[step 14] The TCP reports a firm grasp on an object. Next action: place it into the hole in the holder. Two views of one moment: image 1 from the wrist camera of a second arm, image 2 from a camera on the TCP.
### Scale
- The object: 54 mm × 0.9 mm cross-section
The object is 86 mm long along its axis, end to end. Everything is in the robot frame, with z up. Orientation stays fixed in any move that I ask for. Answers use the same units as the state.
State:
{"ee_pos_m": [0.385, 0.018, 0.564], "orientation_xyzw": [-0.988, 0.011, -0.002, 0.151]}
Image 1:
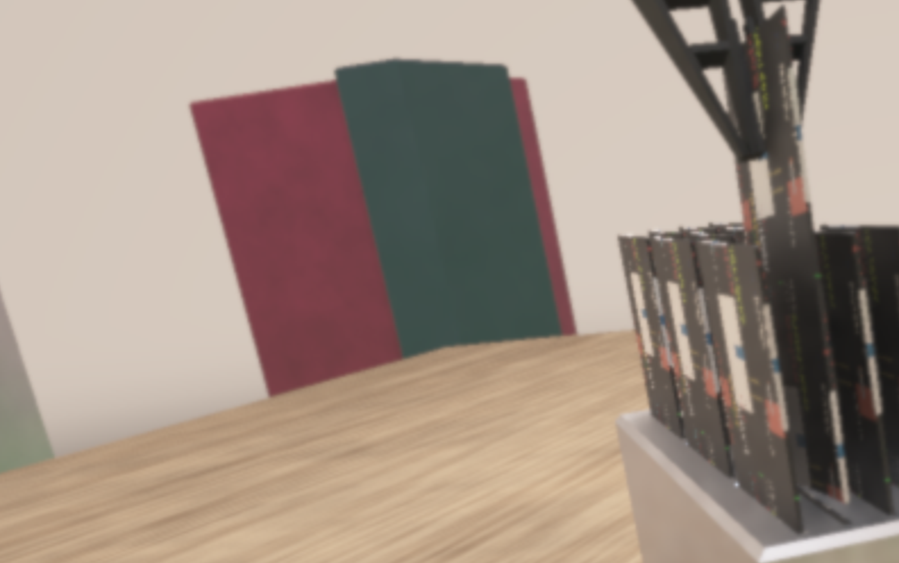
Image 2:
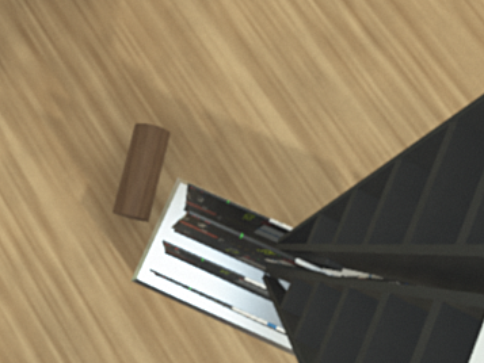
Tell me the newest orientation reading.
[-0.988, 0.011, -0.002, 0.151]

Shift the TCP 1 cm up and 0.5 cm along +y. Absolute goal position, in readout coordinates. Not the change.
[0.385, 0.023, 0.574]
